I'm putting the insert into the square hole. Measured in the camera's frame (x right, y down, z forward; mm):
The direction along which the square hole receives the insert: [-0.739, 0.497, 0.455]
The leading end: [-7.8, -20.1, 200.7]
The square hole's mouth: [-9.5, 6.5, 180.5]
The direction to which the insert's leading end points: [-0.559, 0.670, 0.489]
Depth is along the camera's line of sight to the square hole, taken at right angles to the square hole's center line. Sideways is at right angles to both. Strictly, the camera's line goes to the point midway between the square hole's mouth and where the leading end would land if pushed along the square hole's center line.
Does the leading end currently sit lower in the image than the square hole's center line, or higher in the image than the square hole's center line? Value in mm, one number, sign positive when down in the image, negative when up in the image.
-19.5
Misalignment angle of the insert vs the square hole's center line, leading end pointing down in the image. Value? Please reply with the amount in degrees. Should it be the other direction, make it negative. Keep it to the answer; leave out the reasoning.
14
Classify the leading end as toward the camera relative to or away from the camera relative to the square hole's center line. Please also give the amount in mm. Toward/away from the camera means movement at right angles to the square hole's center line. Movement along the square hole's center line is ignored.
26.6 mm away
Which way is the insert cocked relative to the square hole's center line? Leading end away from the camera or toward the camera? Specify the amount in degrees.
2° away
